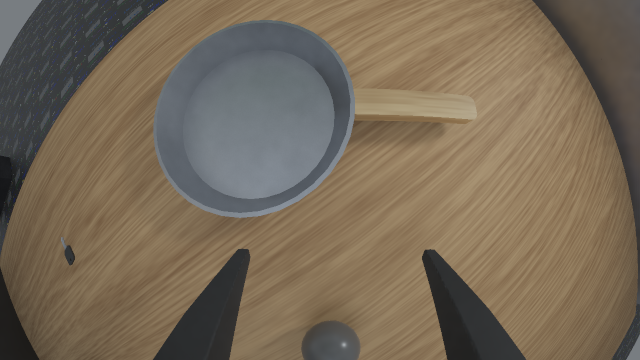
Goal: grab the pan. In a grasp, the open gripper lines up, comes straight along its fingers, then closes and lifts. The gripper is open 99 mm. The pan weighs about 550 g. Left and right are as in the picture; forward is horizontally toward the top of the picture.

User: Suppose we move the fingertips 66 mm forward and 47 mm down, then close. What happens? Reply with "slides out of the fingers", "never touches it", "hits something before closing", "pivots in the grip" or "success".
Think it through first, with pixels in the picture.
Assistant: Open fingertips: [267, 152] and [397, 154]
Their height above the table: 22 mm
Way in: clear.
The fingers overlap it by 16 mm from their tips.
Width at the pads: 11 mm
Once gripped, the pads press on it about 25° from head-on.
Weight: about 550 g
Center of mass: [259, 113]
That's more twist than the pads can resist.
Answer: pivots in the grip

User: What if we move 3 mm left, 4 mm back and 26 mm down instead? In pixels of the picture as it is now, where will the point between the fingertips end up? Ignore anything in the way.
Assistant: [331, 253]

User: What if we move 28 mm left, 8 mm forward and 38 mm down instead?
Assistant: [294, 233]

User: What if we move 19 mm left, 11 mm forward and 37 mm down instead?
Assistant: [307, 229]

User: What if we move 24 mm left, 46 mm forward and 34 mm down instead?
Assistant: [300, 178]
